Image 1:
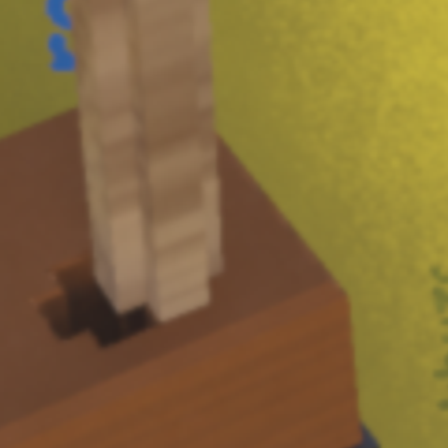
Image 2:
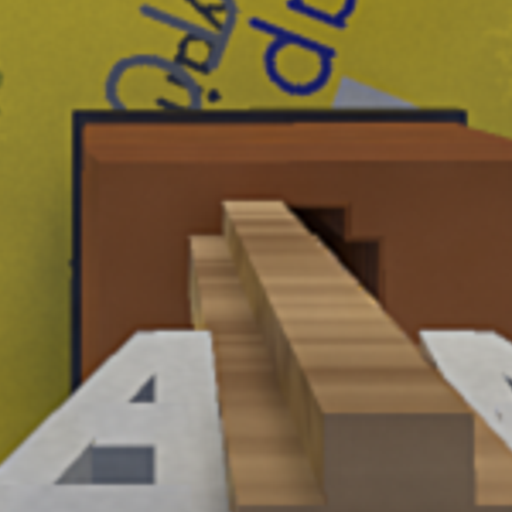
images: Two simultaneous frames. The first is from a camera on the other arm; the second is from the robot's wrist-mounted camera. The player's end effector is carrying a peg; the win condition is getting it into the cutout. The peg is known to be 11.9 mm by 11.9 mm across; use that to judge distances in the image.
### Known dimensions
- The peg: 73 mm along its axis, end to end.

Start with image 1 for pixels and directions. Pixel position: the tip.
[159, 275]
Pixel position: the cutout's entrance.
[103, 295]
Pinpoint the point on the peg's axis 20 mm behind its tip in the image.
[148, 136]
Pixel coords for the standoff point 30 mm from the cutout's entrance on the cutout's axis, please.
[63, 81]
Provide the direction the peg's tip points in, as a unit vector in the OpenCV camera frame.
[0.07, 0.73, 0.68]
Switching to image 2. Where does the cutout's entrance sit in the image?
[314, 275]
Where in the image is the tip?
[252, 265]
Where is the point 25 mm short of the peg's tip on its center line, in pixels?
[277, 318]
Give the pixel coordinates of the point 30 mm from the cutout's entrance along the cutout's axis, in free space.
[388, 359]
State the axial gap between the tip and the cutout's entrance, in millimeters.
0.6
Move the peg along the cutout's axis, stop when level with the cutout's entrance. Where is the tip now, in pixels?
[251, 264]
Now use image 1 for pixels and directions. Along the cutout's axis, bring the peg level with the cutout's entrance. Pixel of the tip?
[159, 279]
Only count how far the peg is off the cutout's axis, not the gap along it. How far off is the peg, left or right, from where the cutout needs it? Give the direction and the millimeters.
6.1 mm right
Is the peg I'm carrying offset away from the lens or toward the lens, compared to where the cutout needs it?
It's offset away from the lens.
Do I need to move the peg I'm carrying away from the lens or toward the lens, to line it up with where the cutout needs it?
I need to move it toward the lens.
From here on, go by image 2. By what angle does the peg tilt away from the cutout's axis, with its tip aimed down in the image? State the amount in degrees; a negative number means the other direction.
2.0
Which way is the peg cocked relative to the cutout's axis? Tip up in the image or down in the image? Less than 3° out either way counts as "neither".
neither
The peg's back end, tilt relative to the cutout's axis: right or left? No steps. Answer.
Left
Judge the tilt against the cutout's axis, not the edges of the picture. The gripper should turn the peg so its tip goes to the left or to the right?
So the tip goes to the left.
